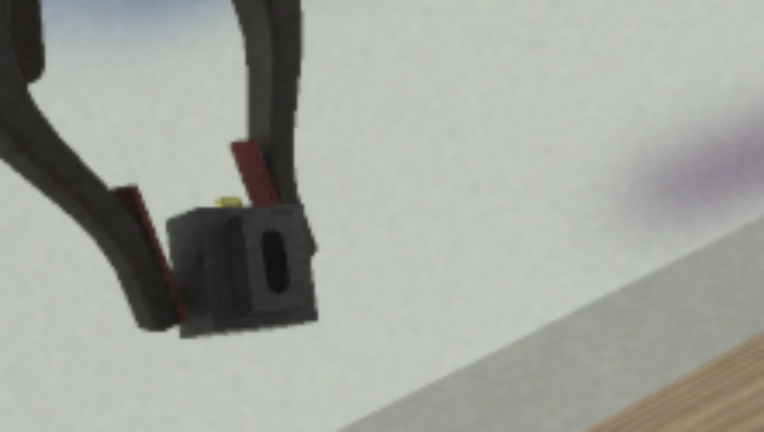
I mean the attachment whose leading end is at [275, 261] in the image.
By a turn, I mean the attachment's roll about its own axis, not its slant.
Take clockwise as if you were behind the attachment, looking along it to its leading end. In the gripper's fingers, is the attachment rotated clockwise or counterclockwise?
counterclockwise
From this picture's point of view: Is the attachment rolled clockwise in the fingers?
yes
